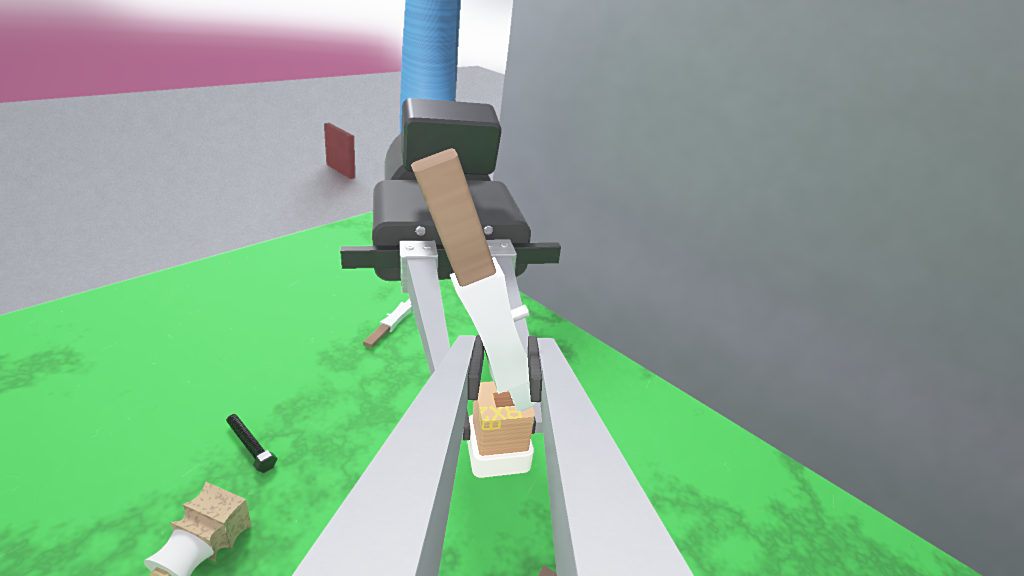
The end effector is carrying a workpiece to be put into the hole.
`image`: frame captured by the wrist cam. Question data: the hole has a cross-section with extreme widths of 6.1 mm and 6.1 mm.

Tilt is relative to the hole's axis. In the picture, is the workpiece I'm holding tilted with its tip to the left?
No
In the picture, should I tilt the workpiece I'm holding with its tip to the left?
Yes
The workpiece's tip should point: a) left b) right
a
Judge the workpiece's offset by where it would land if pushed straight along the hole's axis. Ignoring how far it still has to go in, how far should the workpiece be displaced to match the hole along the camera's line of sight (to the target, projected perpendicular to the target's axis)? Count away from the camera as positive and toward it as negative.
+6 mm
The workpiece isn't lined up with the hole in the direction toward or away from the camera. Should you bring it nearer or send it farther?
Farther
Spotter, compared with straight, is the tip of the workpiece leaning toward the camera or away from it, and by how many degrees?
Away from the camera, 9°
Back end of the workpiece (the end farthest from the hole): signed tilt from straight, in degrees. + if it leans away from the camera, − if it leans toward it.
-9°
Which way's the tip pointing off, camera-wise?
Away from the camera.
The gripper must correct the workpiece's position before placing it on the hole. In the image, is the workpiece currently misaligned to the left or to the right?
To the right
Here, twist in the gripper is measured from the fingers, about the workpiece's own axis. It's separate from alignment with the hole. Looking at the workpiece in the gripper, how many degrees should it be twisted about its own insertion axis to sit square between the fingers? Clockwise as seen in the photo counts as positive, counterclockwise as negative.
19°
